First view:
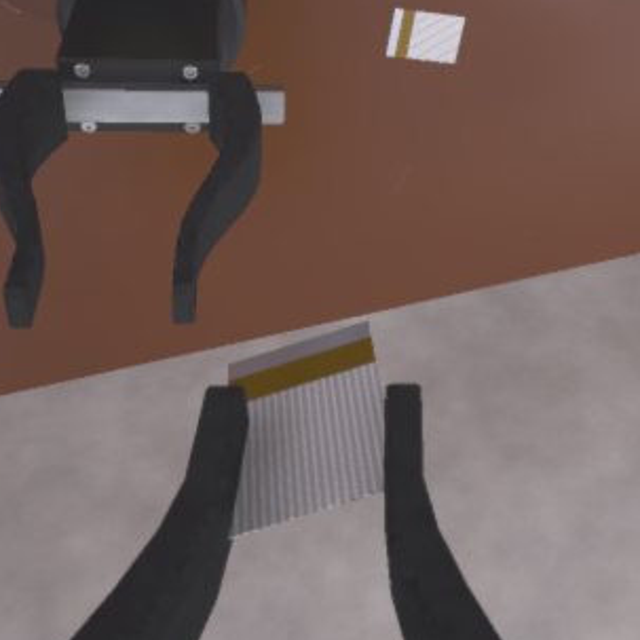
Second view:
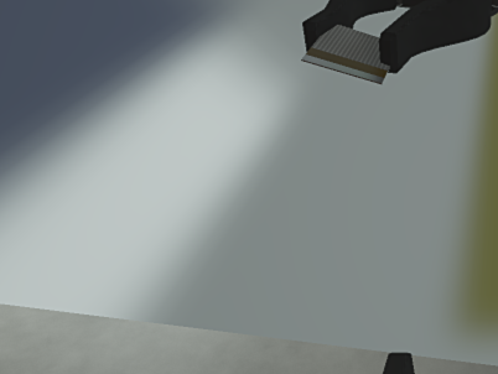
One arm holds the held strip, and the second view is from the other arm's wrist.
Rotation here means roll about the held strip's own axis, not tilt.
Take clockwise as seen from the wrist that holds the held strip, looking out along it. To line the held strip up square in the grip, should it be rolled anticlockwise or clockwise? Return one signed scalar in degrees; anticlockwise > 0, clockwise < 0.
-14
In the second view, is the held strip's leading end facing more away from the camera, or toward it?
Toward
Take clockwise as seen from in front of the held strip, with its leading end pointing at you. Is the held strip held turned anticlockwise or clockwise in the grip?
Clockwise
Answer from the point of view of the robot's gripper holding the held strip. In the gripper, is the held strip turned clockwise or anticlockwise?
Anticlockwise
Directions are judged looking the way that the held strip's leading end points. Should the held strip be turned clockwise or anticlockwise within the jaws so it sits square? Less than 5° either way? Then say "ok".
Clockwise
